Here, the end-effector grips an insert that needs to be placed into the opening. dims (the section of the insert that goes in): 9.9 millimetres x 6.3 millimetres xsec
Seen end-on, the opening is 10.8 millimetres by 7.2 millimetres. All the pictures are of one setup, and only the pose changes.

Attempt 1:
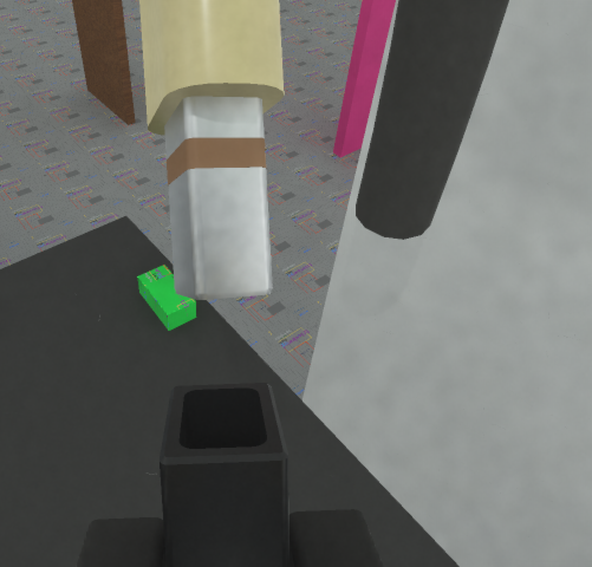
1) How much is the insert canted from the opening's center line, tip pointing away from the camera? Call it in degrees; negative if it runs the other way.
-11
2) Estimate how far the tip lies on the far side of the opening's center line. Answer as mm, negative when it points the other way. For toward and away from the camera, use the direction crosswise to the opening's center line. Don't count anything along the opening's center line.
0
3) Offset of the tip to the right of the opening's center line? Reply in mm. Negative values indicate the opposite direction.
0
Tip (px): (220, 293)
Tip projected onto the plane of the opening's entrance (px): (224, 414)
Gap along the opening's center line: 11 mm

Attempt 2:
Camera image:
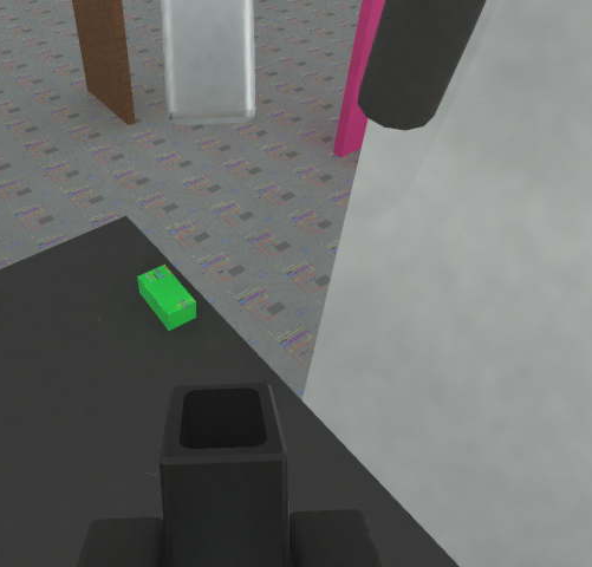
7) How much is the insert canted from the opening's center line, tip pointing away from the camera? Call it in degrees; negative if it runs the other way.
0
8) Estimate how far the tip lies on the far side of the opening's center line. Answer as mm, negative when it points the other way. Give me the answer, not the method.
0
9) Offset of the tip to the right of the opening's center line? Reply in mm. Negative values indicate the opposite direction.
0
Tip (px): (211, 121)
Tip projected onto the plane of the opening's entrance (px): (222, 415)
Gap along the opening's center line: 25 mm

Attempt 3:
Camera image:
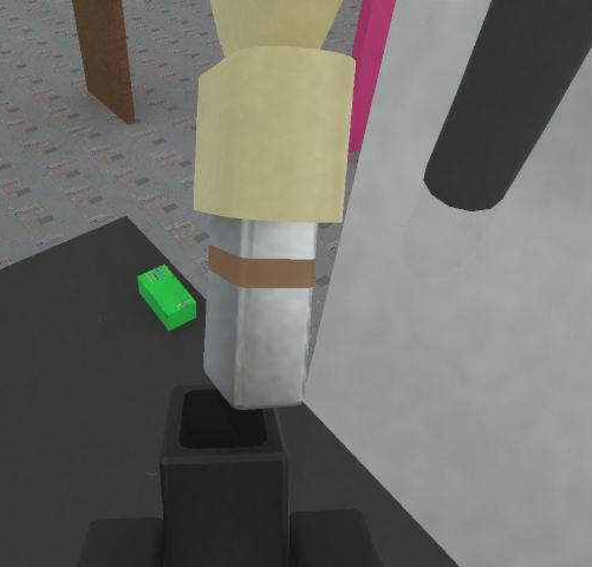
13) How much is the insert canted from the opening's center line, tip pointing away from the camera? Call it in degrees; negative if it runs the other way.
-4
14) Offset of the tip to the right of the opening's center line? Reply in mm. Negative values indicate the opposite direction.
3
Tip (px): (250, 386)
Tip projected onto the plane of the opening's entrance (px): (250, 414)
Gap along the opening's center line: 3 mm

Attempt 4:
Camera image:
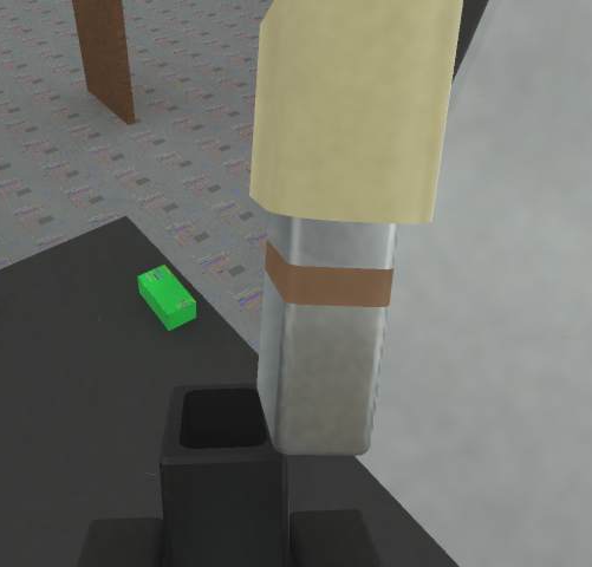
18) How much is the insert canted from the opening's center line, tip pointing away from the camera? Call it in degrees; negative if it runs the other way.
0
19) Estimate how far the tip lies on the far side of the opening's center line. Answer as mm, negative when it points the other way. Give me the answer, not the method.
-9
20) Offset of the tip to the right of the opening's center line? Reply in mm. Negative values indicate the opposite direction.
7
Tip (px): (307, 418)
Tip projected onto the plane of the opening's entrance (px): (307, 473)
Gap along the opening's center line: 4 mm
